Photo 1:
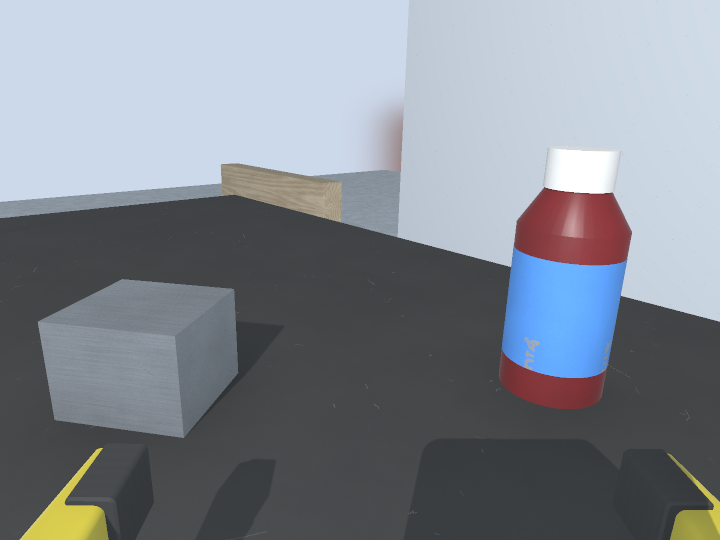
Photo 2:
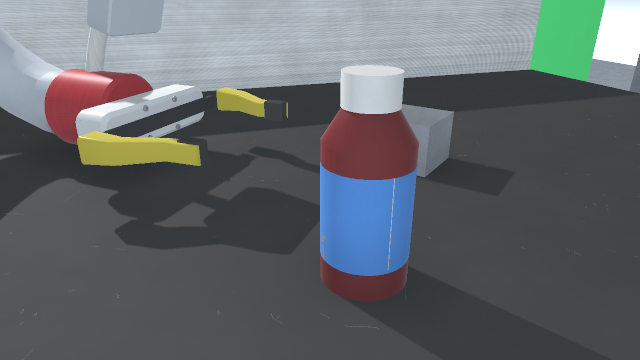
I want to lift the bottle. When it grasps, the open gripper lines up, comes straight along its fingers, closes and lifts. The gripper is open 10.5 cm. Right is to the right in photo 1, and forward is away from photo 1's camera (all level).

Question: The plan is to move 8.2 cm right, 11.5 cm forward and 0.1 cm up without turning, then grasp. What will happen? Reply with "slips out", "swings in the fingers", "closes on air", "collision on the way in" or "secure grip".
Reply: secure grip
